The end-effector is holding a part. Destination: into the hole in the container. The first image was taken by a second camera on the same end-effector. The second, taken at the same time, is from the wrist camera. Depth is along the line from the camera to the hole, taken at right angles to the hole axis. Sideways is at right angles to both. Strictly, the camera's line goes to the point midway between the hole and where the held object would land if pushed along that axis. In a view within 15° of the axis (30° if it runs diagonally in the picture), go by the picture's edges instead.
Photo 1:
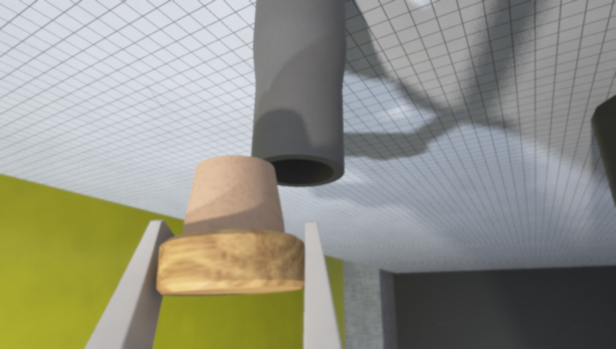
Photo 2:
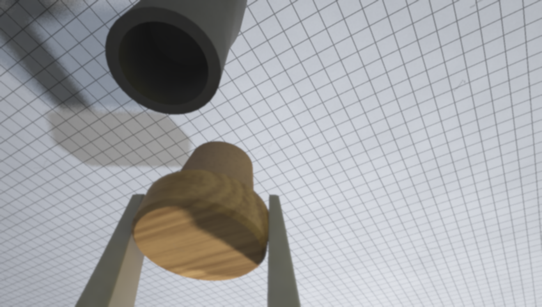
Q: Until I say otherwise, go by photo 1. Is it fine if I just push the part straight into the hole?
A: Not yet. Tilt the part's back end 3 degrees to the left, pivoting on its leading end. Move the part 15.7 mm to the right and 23.1 mm away from the viewer. Then guide it straight in.
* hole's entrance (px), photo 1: (297, 172)
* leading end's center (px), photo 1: (236, 170)
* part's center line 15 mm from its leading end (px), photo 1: (235, 236)
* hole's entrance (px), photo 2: (164, 66)
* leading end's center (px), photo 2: (221, 165)
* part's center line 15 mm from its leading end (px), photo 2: (209, 208)
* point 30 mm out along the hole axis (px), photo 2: (118, 141)
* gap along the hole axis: 8.6 mm
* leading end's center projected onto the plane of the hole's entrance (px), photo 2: (225, 146)
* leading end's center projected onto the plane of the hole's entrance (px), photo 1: (238, 135)
